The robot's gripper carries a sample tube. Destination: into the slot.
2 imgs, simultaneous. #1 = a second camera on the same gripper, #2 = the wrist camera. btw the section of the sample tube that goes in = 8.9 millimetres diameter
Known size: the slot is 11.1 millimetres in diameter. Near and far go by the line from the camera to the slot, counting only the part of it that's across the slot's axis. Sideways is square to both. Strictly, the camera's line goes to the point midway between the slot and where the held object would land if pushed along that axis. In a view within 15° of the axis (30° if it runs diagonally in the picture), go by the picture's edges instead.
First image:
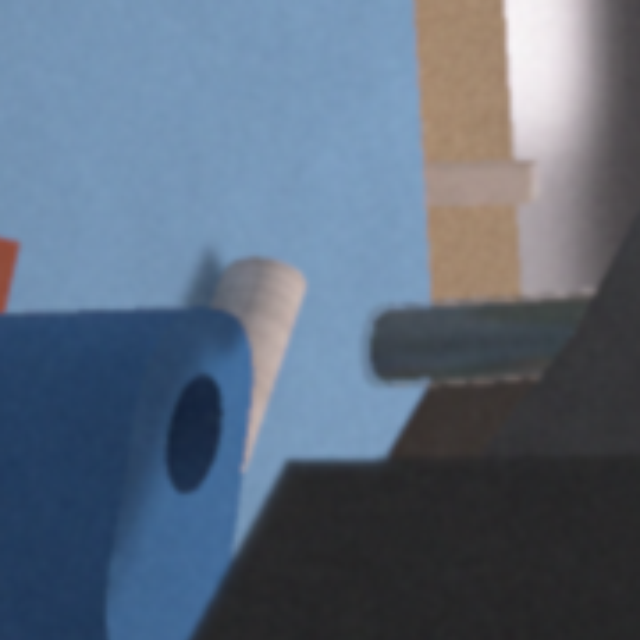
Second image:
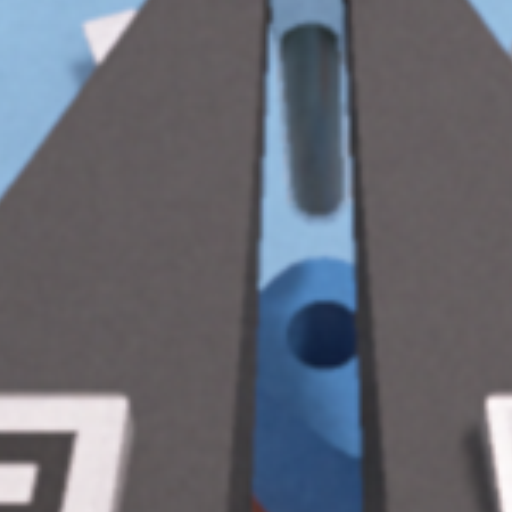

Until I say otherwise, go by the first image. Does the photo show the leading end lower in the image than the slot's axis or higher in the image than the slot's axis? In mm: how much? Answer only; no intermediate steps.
7.9 mm higher

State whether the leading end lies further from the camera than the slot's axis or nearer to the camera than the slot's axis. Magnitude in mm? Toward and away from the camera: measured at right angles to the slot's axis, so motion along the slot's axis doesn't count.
9.0 mm further

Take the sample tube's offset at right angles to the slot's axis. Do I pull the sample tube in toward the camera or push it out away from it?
Pull it in toward the camera, 9.0 mm.

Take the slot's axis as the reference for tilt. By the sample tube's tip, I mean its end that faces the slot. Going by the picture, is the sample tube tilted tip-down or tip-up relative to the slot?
tip-down

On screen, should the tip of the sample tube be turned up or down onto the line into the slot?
up
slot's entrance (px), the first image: (196, 432)
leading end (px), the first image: (373, 346)
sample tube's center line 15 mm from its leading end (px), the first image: (509, 337)
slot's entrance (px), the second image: (325, 334)
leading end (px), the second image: (318, 201)
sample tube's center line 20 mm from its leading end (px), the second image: (312, 99)
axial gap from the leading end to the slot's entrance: 13.9 mm
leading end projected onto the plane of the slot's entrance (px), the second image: (319, 262)
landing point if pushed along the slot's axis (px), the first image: (246, 350)

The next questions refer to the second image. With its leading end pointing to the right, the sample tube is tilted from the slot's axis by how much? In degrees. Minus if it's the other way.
+2

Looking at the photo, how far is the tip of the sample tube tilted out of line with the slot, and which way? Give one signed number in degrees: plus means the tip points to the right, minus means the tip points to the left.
2°
